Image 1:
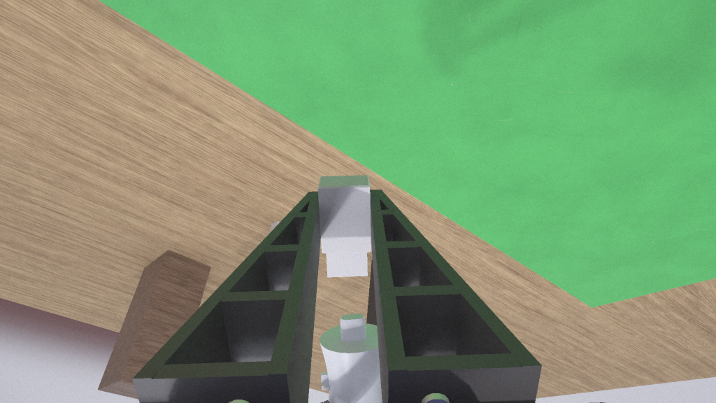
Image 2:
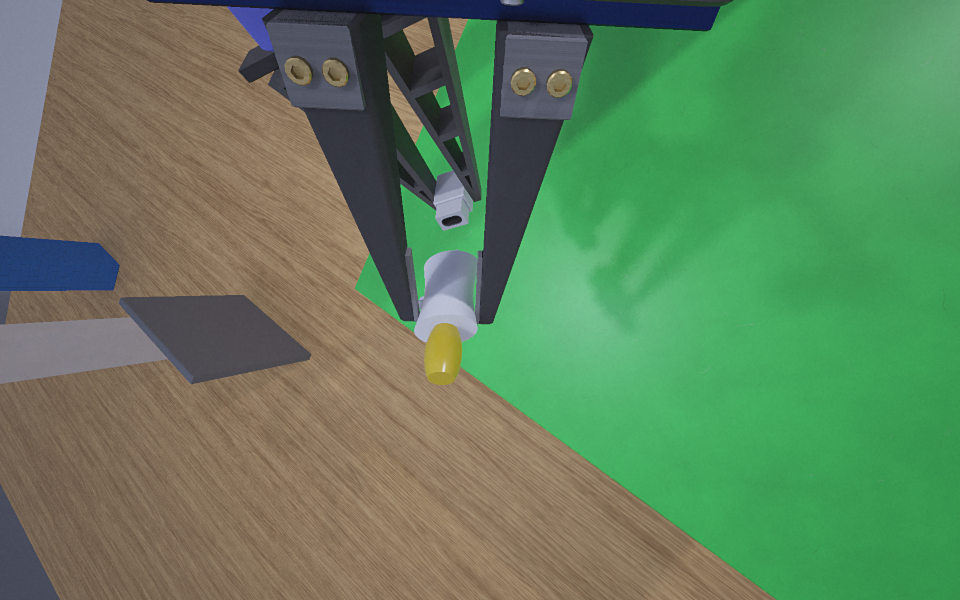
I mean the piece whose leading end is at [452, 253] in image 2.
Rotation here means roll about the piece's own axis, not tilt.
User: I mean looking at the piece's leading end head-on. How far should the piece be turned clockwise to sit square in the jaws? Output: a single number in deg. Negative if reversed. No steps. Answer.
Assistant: -22

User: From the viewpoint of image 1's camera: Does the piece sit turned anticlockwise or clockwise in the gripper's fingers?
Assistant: Clockwise

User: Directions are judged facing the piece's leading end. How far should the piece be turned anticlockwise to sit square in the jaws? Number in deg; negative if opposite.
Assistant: 22

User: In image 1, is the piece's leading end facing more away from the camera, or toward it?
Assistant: Toward

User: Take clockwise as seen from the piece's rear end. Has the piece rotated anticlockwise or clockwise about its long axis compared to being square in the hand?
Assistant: Anticlockwise
